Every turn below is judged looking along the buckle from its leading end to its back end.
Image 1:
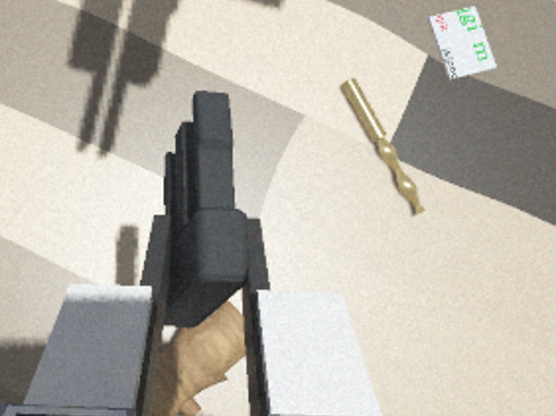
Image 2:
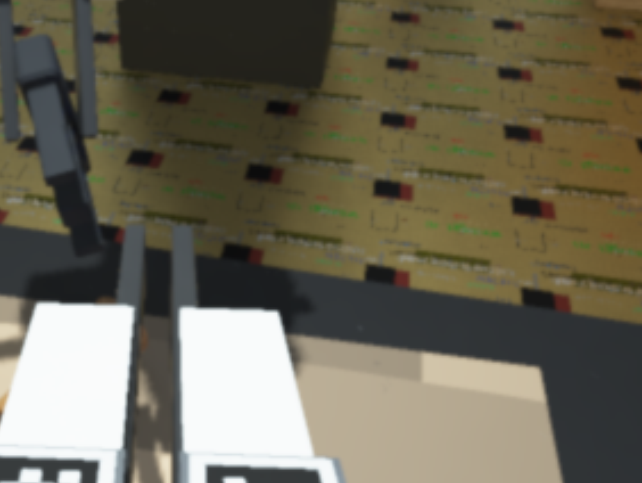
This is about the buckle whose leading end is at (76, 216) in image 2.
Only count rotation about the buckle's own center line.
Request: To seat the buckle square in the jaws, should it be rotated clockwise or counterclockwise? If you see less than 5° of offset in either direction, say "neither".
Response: clockwise

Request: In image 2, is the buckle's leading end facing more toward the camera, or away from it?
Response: toward
